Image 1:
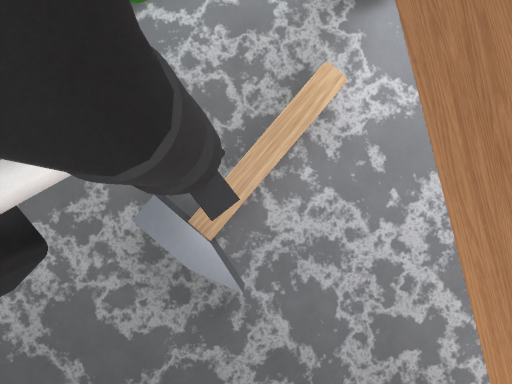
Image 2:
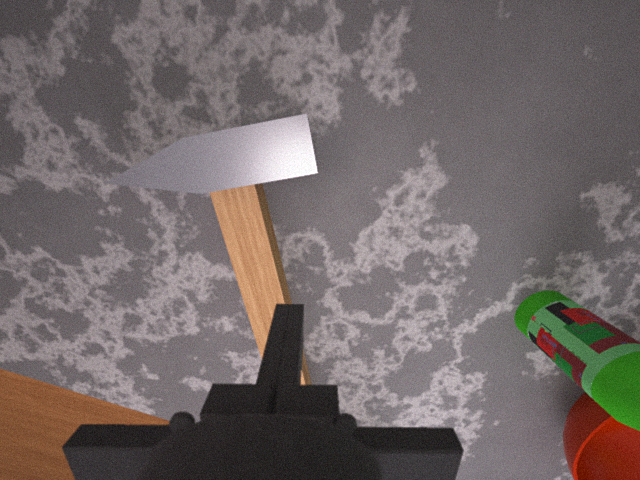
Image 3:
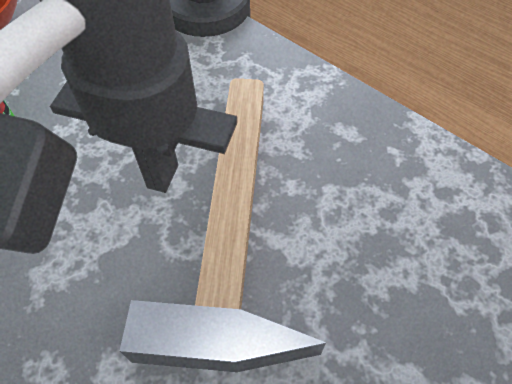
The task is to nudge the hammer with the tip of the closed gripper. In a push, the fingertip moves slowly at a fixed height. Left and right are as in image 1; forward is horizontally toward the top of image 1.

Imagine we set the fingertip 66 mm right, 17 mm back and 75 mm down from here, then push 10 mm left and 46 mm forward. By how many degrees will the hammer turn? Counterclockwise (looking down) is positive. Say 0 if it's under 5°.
14
